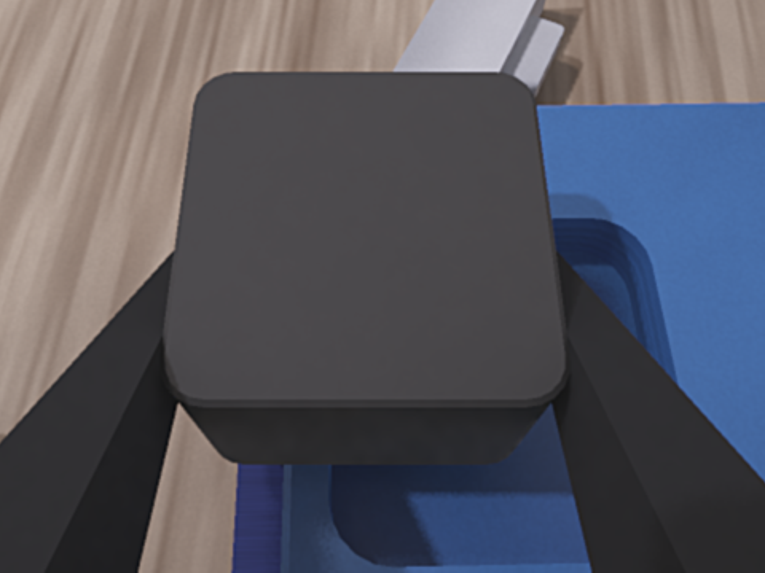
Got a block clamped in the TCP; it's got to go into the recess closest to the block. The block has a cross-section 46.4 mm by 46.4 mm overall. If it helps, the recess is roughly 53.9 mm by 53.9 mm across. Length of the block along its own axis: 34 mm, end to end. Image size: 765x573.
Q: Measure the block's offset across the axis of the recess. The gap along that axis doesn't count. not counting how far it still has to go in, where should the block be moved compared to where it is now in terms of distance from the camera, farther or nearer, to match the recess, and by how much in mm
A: nearer, 3.7 mm
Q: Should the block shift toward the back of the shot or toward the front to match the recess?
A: Toward the front
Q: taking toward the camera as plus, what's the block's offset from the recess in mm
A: -3.7 mm
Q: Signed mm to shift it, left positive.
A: -23.0 mm
